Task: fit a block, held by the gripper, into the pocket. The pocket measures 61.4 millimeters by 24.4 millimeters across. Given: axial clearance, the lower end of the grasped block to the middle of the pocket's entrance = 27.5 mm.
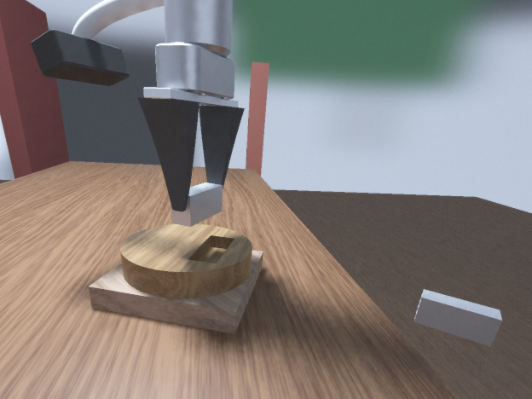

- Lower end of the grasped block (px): [198, 216]
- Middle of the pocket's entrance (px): [213, 248]
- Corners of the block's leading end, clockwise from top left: [171, 223], [205, 208], [221, 211], [190, 227]
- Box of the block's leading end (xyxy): [171, 208, 221, 227]
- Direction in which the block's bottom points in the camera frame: [-0.06, 0.92, 0.39]
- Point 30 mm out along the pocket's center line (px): [213, 215]
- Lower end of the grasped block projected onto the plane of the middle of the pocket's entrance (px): [198, 246]
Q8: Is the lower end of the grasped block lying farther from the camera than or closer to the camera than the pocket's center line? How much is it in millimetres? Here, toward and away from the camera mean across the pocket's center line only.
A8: Can't tell exactly from this view: somewhere between 2.0 mm closer and 9.0 mm farther. A closer look or another angle would help.
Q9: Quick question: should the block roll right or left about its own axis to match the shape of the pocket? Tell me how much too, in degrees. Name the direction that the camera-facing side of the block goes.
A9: Right, 10°
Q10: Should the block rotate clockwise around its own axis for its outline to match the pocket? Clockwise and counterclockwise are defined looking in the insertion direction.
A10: No
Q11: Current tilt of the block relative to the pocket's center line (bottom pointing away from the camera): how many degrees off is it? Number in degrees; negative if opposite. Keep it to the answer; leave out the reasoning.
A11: 0
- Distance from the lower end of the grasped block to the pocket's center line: 13.2 mm
